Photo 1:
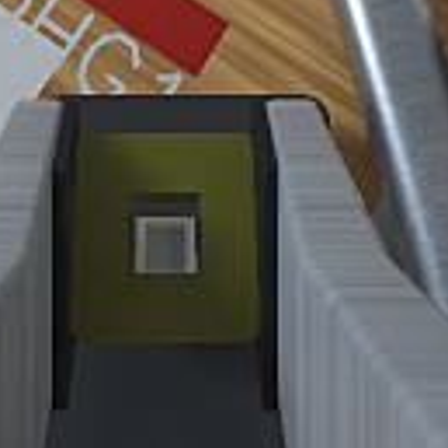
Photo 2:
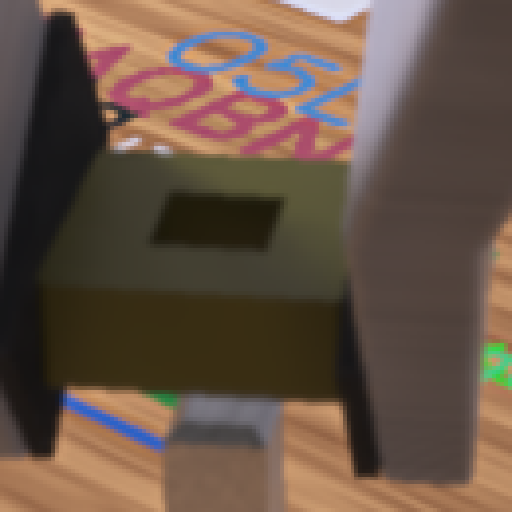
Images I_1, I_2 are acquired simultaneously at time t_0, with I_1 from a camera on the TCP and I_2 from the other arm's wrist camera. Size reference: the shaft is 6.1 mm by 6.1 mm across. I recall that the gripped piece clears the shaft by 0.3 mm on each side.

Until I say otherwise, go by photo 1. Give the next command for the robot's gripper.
It's lined up and straight, so guide it straight on.
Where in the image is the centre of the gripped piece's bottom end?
[165, 241]
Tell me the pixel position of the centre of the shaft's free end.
[165, 248]
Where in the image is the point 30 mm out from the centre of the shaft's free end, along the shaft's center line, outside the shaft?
[166, 196]
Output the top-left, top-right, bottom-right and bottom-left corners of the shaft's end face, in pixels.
[145, 224], [186, 224], [186, 271], [145, 271]
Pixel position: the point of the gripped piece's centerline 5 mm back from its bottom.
[164, 233]
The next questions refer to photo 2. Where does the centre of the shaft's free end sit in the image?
[223, 404]
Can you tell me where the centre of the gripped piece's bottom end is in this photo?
[220, 323]
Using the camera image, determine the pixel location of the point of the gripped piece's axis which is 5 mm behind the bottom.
[218, 246]
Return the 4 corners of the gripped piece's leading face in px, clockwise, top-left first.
[104, 246], [385, 262], [347, 408], [39, 389]
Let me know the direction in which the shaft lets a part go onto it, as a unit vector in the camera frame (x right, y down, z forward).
[-0.03, 0.91, 0.41]
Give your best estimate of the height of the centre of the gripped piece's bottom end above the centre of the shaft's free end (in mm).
5.6 mm
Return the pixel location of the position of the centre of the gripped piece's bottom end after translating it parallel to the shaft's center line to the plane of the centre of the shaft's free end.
[221, 405]
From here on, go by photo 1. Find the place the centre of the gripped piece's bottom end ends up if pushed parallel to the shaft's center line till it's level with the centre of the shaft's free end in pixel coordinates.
[165, 249]
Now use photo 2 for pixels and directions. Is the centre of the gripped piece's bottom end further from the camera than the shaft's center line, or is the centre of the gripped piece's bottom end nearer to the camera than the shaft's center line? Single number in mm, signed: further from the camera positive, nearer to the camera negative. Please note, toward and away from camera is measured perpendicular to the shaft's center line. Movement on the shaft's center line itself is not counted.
-0.1
